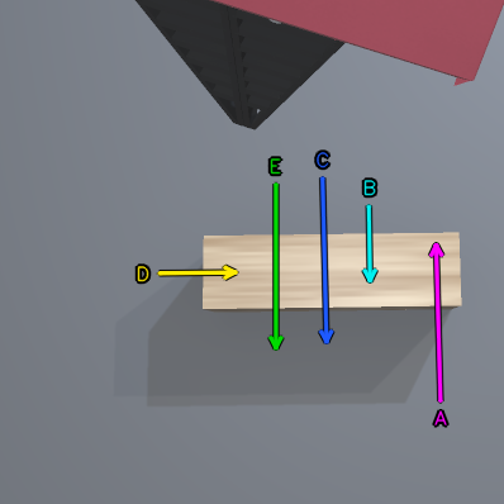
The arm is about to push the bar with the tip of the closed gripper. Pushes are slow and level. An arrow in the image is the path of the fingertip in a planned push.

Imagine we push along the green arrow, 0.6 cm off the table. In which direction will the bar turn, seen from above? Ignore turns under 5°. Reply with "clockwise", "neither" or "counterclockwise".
counterclockwise
